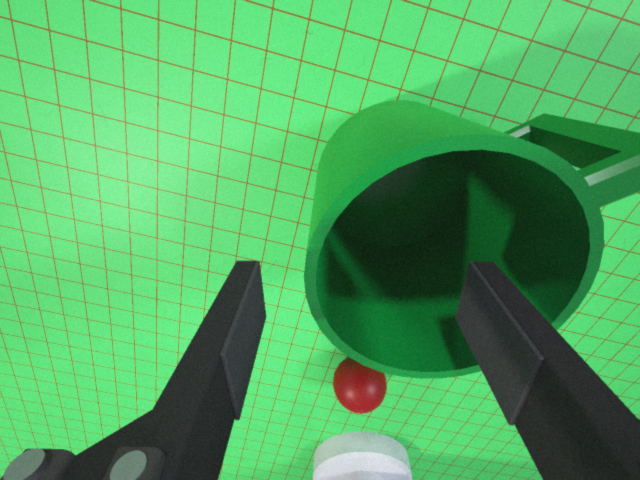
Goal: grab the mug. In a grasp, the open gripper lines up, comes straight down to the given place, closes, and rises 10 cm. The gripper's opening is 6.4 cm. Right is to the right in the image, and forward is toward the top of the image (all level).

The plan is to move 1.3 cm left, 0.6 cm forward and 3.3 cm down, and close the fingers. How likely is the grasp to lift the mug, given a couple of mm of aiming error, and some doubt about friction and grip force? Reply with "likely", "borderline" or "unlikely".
likely

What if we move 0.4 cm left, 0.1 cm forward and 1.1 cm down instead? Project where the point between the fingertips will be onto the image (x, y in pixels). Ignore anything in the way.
[347, 269]

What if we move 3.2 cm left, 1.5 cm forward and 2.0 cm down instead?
[269, 219]

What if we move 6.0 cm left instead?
[177, 287]
